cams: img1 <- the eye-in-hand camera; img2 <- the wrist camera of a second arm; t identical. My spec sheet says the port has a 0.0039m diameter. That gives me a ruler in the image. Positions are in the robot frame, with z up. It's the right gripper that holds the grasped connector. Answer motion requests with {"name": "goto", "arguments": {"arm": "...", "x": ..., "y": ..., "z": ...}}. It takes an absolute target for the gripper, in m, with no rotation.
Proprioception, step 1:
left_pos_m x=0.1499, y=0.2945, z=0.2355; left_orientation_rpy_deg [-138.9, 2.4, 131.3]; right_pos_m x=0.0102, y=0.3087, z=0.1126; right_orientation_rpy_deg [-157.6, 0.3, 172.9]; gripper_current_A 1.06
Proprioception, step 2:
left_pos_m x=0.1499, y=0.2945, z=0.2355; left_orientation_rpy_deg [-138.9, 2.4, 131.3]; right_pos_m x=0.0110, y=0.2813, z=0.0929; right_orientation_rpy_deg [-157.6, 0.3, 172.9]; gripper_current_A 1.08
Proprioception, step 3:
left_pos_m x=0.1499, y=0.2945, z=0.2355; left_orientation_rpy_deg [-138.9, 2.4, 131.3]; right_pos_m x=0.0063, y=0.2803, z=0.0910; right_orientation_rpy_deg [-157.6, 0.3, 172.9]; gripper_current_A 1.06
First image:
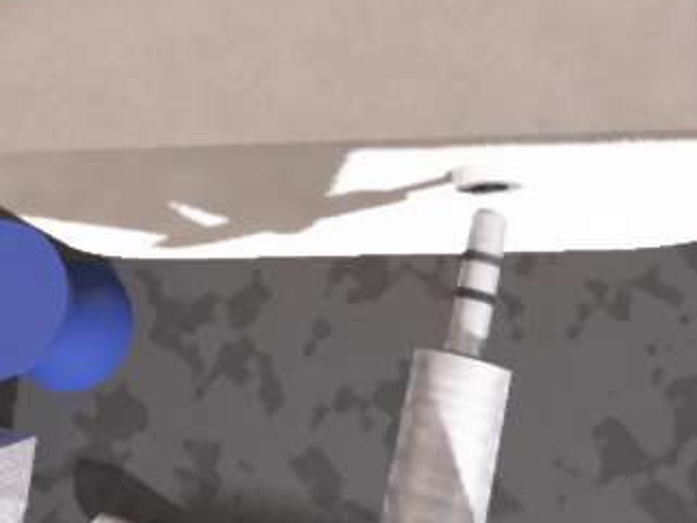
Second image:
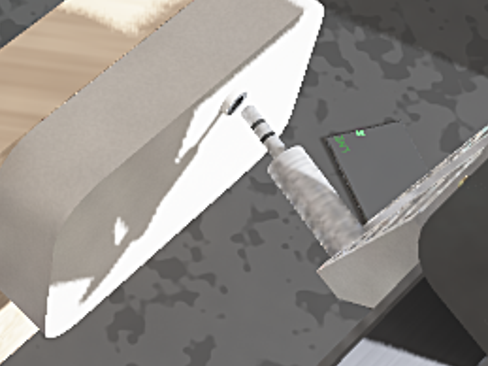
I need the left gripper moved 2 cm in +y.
{"name": "goto", "arguments": {"arm": "left", "x": 0.1499, "y": 0.3145, "z": 0.2355}}
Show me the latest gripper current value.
1.06 A
